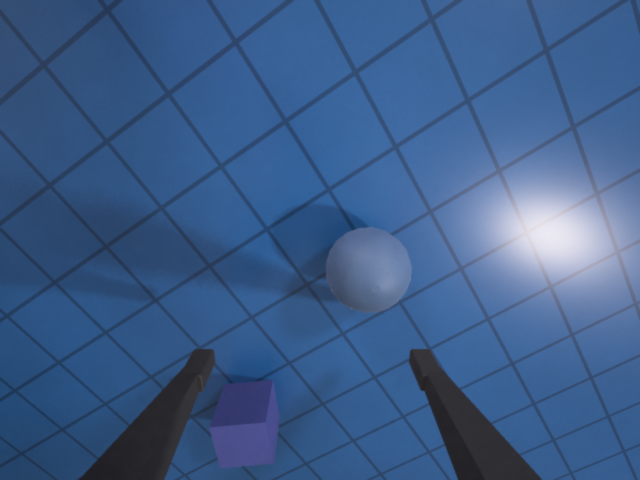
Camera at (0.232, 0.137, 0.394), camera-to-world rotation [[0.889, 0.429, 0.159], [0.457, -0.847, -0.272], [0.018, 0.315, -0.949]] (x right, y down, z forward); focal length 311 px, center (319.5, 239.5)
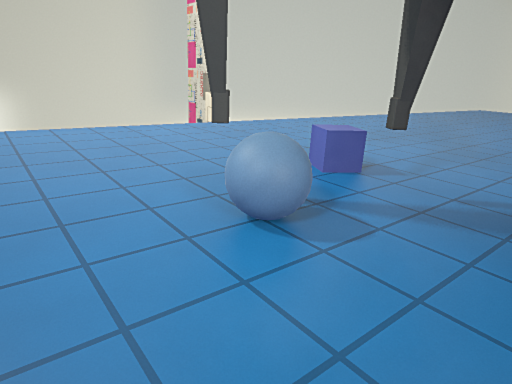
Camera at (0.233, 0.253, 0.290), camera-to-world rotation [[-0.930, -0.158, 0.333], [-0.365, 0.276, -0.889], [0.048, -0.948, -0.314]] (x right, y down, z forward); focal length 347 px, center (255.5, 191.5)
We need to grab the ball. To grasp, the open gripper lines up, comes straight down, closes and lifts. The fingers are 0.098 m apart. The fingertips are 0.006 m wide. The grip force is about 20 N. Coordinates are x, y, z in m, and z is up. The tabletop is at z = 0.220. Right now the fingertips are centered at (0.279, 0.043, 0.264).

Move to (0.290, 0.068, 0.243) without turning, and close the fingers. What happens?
A finger catches its edge, and pushes it aside.

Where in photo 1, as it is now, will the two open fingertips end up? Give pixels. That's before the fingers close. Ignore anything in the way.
(263, 305) and (440, 305)

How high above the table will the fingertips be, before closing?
0.023 m

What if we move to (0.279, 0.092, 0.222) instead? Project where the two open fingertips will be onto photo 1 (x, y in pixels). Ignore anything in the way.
(266, 247) and (432, 247)

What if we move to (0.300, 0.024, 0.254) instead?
(243, 383) and (417, 383)
